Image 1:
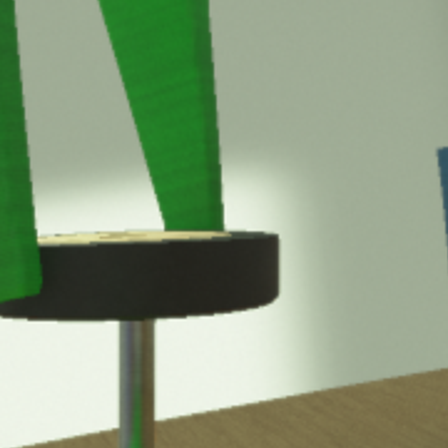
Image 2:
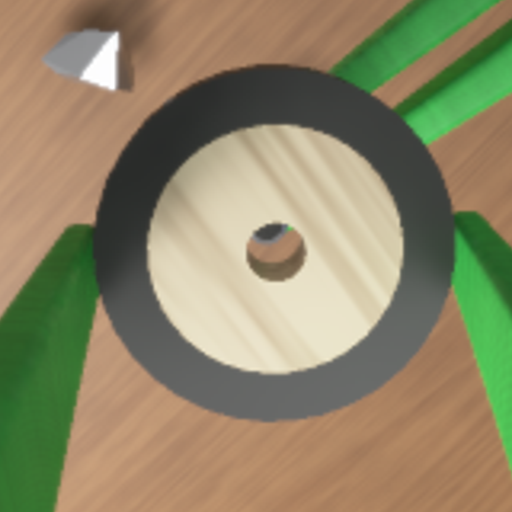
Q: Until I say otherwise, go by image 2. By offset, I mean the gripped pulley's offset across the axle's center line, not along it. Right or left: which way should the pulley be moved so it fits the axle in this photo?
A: left
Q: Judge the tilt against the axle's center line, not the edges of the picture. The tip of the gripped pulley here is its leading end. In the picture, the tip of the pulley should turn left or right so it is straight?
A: right
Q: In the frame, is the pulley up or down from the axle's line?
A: It's down from the line in the frame.
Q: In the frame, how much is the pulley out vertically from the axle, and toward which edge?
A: 1 mm, toward the bottom edge
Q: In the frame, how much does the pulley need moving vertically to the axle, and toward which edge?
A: 1 mm, toward the top edge
